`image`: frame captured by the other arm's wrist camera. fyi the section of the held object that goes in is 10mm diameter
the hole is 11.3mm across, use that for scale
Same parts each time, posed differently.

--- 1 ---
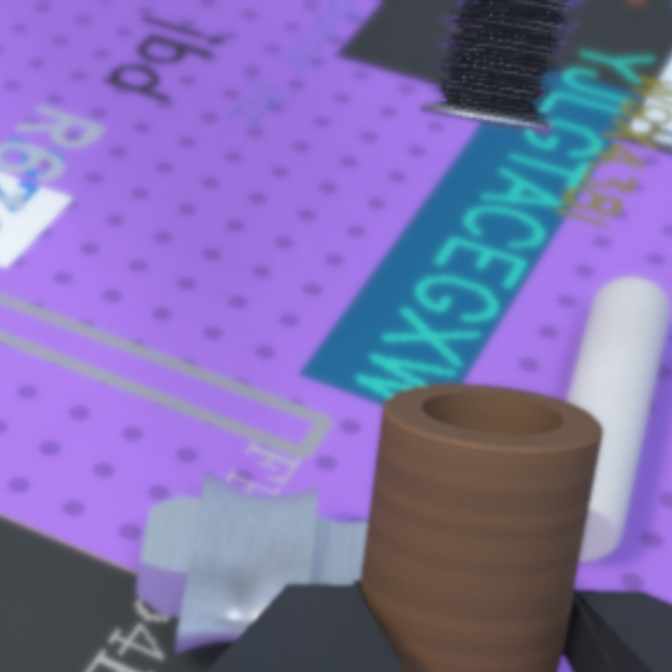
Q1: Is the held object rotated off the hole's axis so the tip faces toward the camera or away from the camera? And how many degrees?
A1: toward, 8°

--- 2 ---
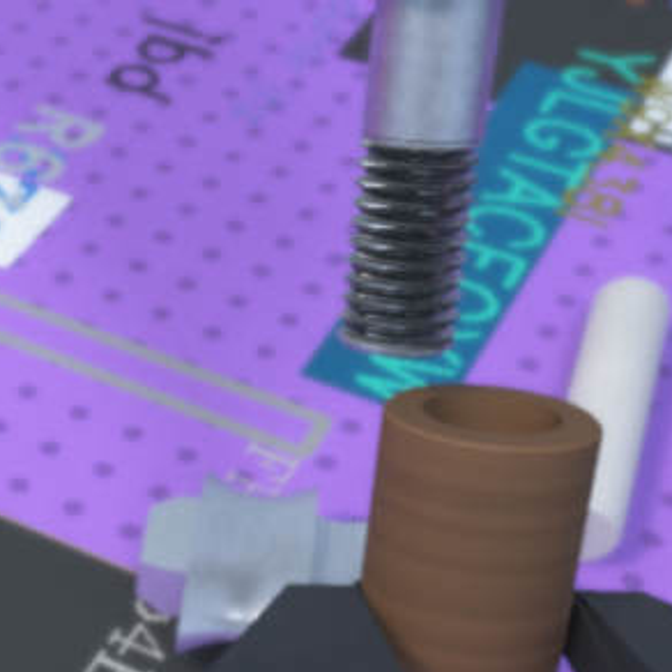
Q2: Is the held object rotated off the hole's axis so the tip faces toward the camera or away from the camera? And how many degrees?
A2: 0°

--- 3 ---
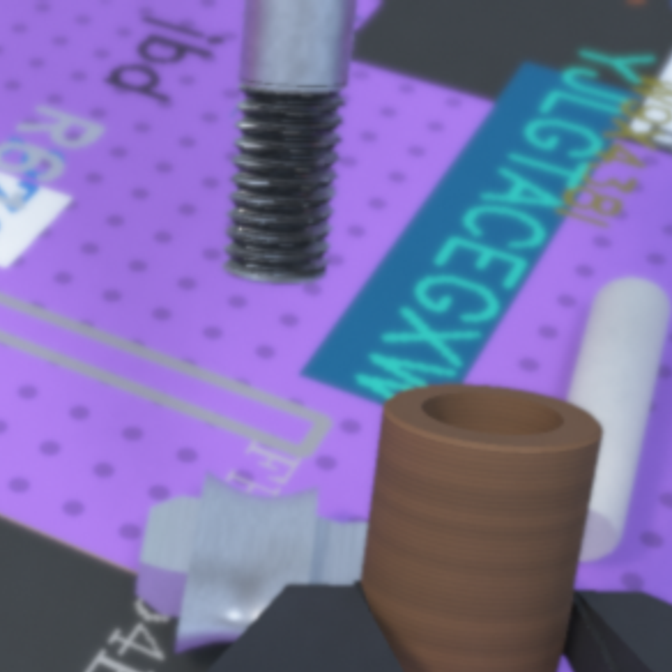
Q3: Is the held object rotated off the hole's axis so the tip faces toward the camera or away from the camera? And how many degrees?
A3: 0°

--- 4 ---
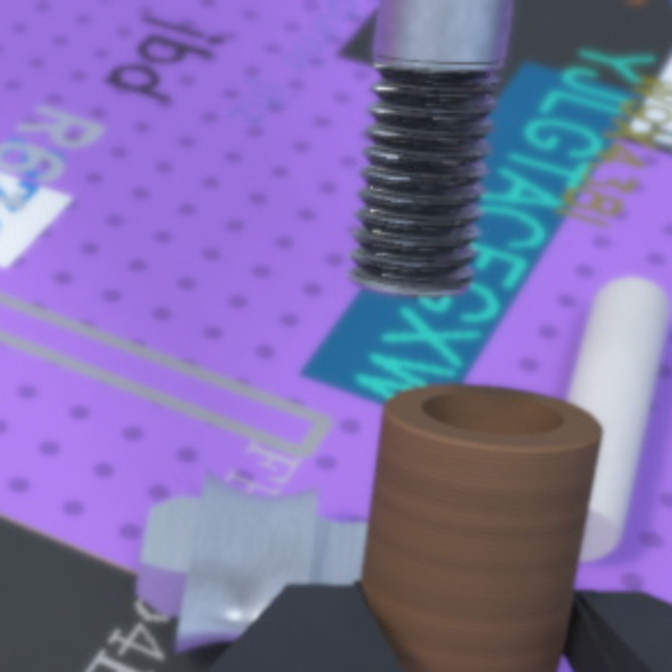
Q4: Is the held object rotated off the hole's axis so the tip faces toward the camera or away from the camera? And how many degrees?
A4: 0°

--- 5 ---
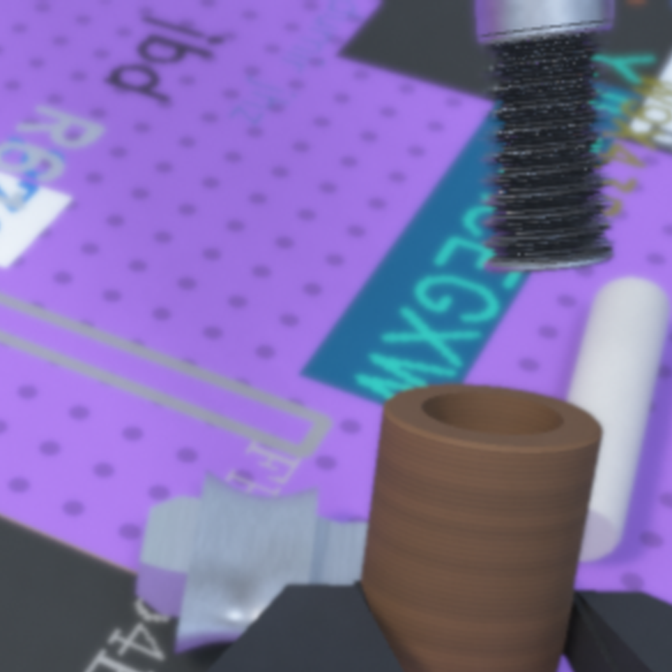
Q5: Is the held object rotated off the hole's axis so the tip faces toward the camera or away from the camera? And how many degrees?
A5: toward, 6°

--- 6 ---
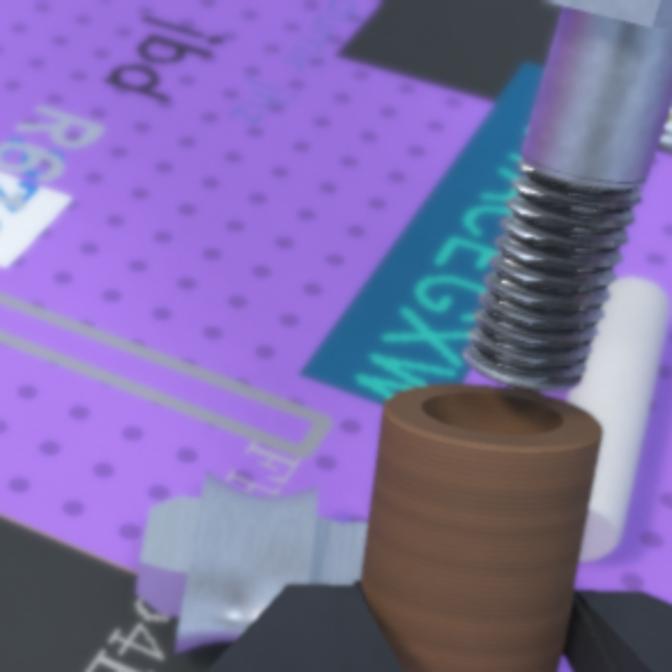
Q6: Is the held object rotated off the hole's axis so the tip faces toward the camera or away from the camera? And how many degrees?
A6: away, 5°

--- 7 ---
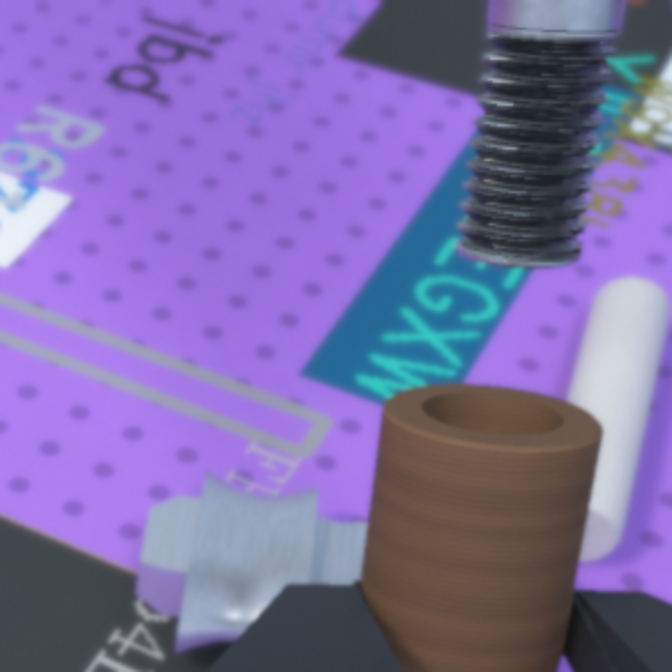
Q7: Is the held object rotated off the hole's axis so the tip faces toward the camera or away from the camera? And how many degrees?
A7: 0°
